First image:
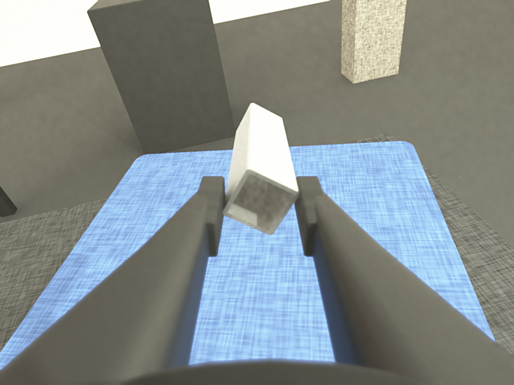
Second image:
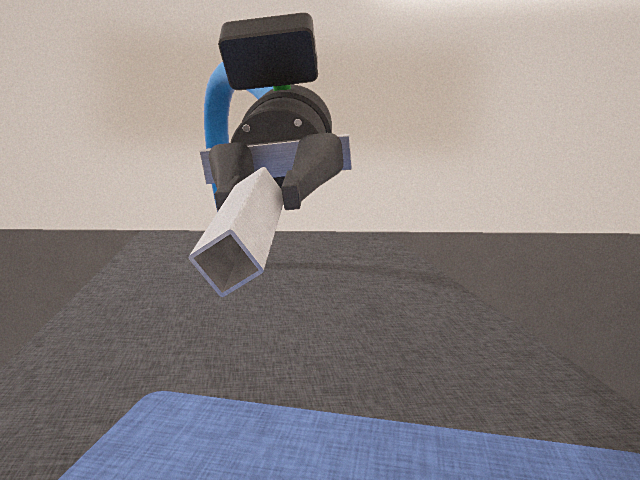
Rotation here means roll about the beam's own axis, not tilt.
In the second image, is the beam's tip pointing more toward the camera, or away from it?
toward
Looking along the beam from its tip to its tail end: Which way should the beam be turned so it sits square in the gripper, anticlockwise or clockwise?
clockwise
